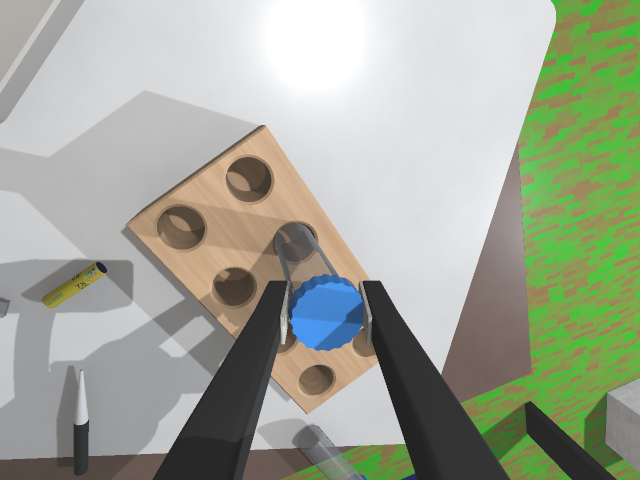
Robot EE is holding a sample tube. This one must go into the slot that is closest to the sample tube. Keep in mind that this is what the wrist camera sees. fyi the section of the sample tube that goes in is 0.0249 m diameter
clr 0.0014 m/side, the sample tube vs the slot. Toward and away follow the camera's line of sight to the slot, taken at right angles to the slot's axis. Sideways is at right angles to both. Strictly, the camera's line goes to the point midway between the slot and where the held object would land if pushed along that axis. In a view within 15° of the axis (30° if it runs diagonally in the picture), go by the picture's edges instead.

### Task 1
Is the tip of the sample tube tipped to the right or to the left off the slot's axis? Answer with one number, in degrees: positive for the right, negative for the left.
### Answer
+1

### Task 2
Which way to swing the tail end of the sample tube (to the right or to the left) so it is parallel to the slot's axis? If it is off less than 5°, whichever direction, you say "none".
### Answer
none
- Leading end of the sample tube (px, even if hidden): [293, 240]
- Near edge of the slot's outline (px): [286, 225]
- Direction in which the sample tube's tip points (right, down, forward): [-0.21, -0.31, 0.93]
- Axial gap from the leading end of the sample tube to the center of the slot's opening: 0.4 mm
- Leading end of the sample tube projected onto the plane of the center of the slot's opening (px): [293, 240]
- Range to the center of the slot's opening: 23.8 cm

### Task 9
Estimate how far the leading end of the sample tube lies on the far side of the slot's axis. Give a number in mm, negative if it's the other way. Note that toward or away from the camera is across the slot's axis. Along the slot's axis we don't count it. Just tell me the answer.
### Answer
-2.5
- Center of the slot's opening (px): [295, 243]
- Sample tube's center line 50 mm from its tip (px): [306, 269]
